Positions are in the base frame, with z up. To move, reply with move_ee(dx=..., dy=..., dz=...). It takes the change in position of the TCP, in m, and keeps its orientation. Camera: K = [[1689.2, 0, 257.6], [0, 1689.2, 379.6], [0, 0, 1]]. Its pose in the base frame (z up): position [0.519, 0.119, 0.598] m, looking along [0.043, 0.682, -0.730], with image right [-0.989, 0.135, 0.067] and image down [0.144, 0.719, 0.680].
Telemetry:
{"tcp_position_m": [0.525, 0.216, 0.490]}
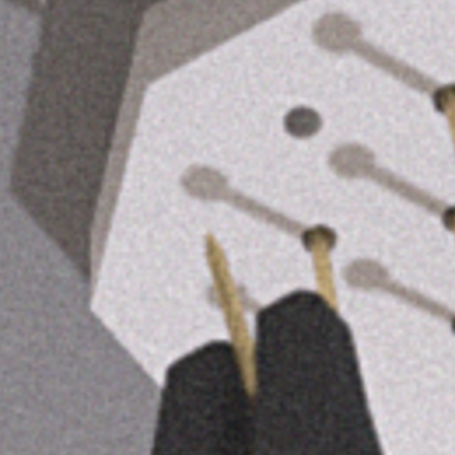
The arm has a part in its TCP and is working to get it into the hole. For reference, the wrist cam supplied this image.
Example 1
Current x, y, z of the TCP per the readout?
[0.525, 0.216, 0.490]

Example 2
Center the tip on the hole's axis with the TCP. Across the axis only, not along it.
move_ee(dx=-0.010, dy=-0.004, dz=0.000)

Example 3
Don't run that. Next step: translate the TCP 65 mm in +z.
move_ee(dx=0.000, dy=0.000, dz=0.065)
